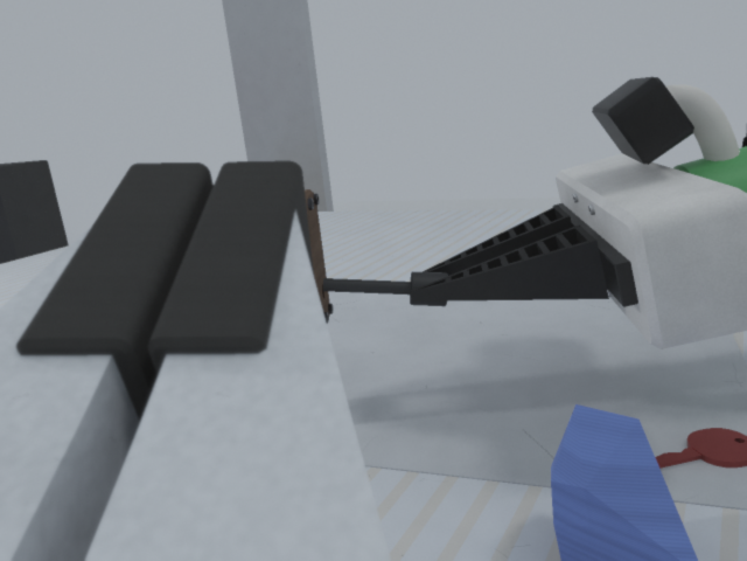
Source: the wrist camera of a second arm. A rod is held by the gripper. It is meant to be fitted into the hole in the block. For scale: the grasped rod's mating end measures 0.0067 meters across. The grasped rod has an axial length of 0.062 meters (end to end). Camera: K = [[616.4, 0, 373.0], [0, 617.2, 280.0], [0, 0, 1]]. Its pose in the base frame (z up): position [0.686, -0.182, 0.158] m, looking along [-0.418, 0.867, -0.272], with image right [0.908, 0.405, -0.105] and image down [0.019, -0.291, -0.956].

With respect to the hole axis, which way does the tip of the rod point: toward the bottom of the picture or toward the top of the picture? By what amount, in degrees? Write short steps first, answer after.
Tip at [323, 284]
30 mm back along its center line: [383, 287]
If it were straight, that would be at [383, 280]
The difference has a component of 6.8 px toward the bottom of the picture
At about 2.01 px/mm, that's 6.8 / 2.01 = 3.4 mm
Its rear end leans asin(3.4 / 30) = 7° that way, so its tip points toward the top of the picture
Answer: up, 7°

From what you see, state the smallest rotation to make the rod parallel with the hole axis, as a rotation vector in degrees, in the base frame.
[3, -8, -5]

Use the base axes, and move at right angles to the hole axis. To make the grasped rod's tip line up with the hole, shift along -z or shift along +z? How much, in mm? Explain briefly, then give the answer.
Move toward the bottom of the picture ≈ 3.4 mm, along [0.09, -0.27, -0.96]
Move to the far side ≈ 2.7 mm, along [-0.30, 0.91, -0.28]
z: 3.4 × -0.96 + 2.7 × -0.28 = -4.0 mm
Answer: -z, 4.0 mm

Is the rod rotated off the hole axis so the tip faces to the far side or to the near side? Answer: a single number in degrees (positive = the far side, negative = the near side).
-7

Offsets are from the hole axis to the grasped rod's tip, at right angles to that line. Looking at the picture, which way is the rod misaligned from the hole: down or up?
Up

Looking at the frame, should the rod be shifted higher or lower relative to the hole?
Lower

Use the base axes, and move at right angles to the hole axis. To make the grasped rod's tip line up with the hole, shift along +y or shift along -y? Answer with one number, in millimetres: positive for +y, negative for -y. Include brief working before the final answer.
Move toward the bottom of the picture ≈ 3.4 mm, along [0.09, -0.27, -0.96]
Move to the far side ≈ 2.7 mm, along [-0.30, 0.91, -0.28]
y: 3.4 × -0.27 + 2.7 × 0.91 = 1.5 mm
Answer: +1.5

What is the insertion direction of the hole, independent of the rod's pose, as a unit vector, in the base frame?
[-0.95, -0.31, 0.00]

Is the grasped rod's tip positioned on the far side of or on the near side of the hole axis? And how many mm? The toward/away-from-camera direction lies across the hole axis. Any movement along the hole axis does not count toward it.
Unclear from this view: somewhere between 7.0 mm to the near side and 5.0 mm to the far side. A closer look or another angle would help.

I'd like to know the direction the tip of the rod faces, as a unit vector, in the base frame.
[-0.91, -0.39, 0.14]
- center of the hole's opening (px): [323, 291]
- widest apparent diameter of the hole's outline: 15 px
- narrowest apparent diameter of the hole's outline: 3 px
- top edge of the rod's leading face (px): [324, 278]
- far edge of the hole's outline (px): [325, 291]
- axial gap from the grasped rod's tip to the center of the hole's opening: 0.7 mm
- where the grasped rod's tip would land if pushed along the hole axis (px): [322, 284]
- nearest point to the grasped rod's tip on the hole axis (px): [325, 291]
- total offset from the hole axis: 4.3 mm
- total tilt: 10°
